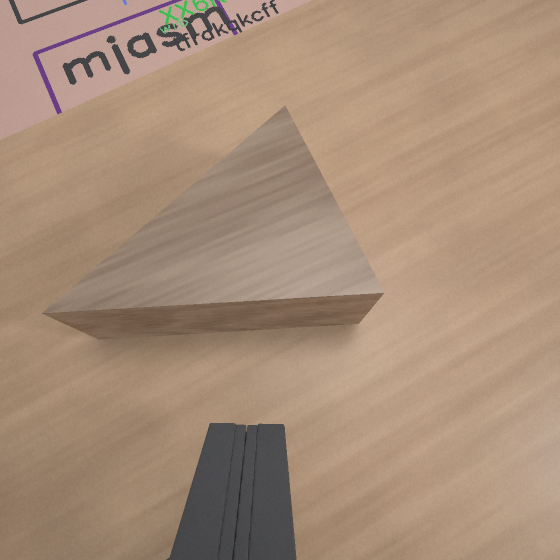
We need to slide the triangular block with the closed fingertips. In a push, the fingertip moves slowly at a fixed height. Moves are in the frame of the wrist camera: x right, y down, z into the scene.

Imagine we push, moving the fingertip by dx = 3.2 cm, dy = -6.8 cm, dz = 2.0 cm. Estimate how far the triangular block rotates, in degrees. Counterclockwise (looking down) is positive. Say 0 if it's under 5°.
46

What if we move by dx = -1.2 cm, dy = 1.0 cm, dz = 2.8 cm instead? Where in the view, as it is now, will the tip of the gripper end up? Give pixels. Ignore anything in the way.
(213, 442)

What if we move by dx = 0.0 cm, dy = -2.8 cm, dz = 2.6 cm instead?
(253, 313)

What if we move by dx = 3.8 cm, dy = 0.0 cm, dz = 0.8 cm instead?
(399, 428)
